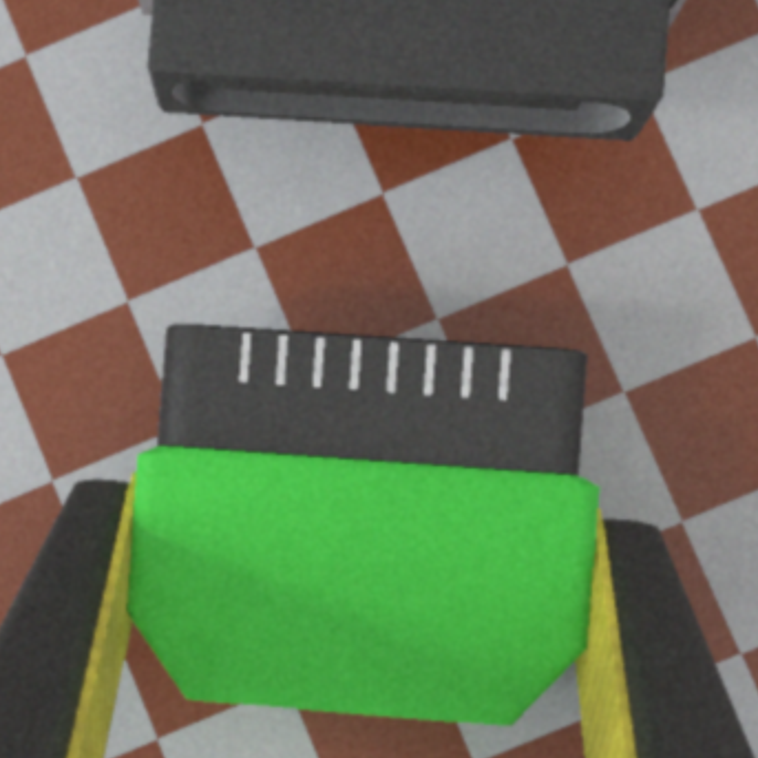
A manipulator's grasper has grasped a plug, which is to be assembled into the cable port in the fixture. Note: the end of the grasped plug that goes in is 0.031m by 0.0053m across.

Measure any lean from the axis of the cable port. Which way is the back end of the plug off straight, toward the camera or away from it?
Away from the camera, by 4°.
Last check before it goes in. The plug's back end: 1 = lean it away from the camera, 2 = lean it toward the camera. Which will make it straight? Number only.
2
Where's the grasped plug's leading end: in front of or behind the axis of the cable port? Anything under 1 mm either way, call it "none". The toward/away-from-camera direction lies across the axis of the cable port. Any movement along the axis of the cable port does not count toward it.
behind
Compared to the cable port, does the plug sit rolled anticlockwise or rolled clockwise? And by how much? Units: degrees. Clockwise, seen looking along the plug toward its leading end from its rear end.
0 degrees
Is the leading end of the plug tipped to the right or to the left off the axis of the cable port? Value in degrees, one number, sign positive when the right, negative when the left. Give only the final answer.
0
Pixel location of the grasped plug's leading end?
(374,340)
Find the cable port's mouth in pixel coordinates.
(398,107)
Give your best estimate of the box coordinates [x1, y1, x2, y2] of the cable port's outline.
[172, 77, 634, 135]
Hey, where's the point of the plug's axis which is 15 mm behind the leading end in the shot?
(359,543)
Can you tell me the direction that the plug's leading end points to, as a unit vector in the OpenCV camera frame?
[0.07, -1.00, 0.00]
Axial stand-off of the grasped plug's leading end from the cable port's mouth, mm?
15.1 mm
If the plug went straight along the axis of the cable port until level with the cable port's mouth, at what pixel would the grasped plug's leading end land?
(390,140)
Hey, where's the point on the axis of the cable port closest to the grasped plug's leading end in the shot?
(382,319)
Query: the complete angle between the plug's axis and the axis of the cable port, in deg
4
